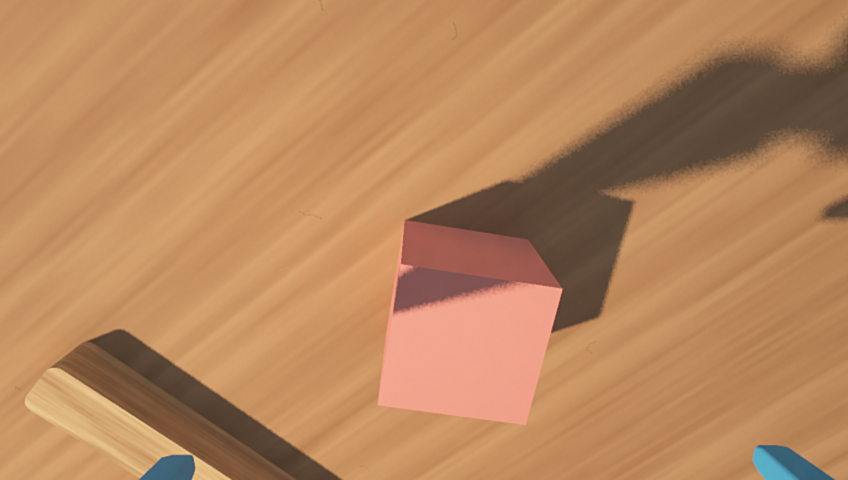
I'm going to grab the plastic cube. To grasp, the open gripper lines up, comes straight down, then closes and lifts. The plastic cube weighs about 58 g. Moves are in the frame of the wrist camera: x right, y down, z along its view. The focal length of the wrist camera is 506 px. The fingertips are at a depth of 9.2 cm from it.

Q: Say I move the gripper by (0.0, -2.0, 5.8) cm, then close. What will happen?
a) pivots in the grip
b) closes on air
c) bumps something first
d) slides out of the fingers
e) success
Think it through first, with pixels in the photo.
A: Open fingertips: (285, 308) and (628, 304)
Their height above the table: 1.7 cm
Way in: clear.
The fingers overlap it by 2.3 cm from their tips.
Width at the pads: 4.1 cm
Once gripped, the pads press on it about 10° from head-on.
Weight: about 58 g
Center of mass: (460, 314), 0.2 cm horizontally from the middle of where it's gripped
The pads can hold that.
Answer: e

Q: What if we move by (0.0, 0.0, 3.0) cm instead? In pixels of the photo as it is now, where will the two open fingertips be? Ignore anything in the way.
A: (251, 407) and (672, 401)

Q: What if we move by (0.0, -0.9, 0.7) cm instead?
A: (212, 399) and (733, 392)

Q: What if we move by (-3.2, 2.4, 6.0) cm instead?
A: (180, 455) and (519, 449)

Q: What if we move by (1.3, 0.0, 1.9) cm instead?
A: (293, 423) and (754, 416)

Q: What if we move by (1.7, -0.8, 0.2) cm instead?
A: (288, 414) and (835, 406)

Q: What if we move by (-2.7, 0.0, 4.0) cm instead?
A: (162, 394) and (552, 389)

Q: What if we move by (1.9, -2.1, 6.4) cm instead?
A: (350, 303) and (679, 299)
